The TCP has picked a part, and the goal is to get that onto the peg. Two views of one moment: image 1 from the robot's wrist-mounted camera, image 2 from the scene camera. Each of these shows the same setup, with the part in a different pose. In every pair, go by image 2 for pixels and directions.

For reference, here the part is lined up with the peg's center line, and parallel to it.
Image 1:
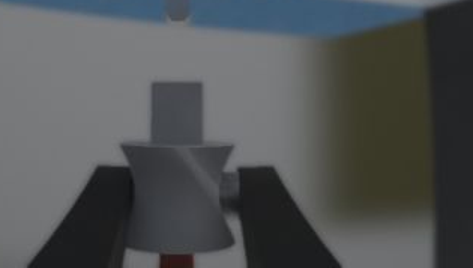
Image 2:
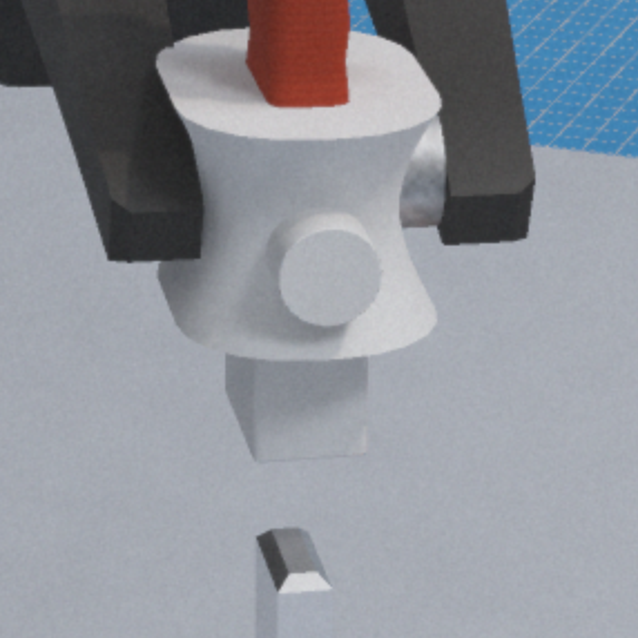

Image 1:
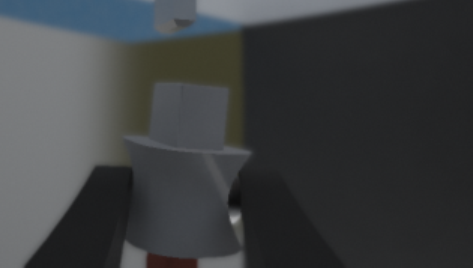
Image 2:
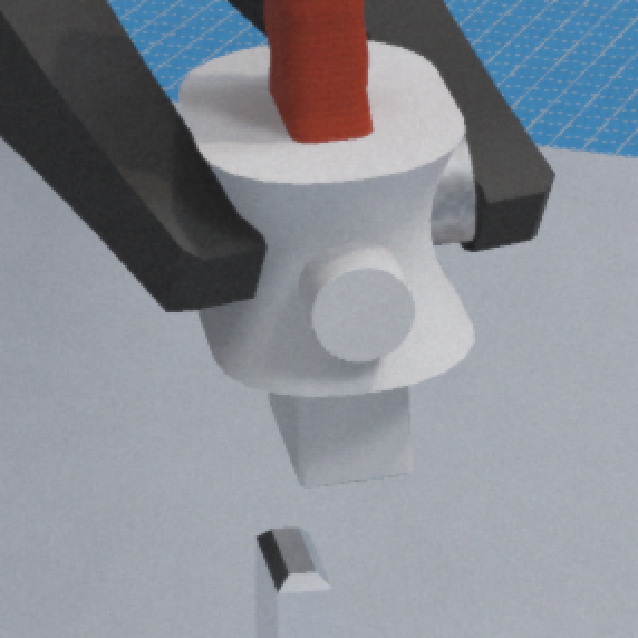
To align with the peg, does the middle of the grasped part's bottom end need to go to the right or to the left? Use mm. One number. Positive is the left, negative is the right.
3.5
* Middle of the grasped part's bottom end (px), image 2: (340, 439)

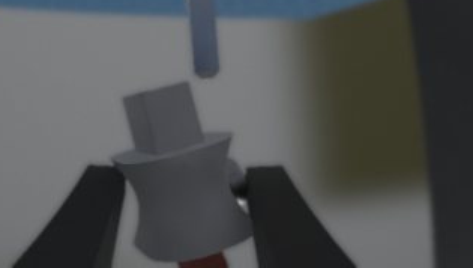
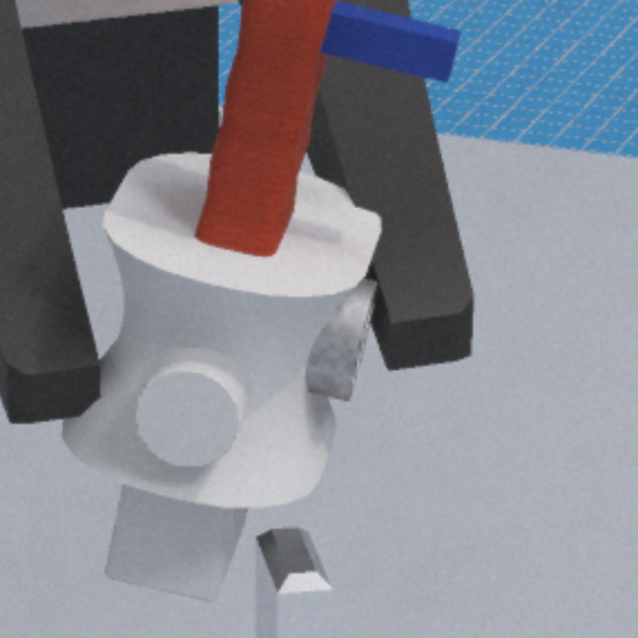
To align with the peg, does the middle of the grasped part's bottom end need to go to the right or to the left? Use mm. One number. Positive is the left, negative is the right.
-9.2
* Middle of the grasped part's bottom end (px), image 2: (175, 551)

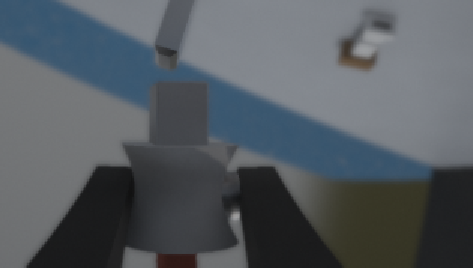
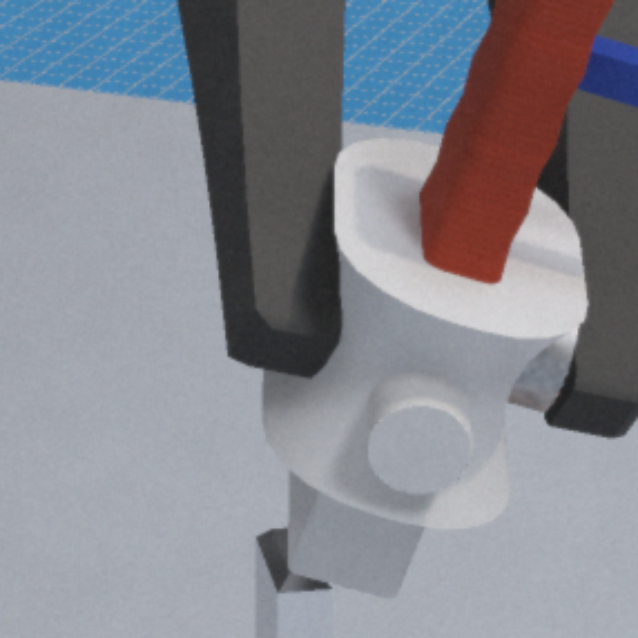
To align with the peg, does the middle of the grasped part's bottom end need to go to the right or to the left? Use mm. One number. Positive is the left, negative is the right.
3.7
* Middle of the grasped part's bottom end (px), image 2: (340, 534)
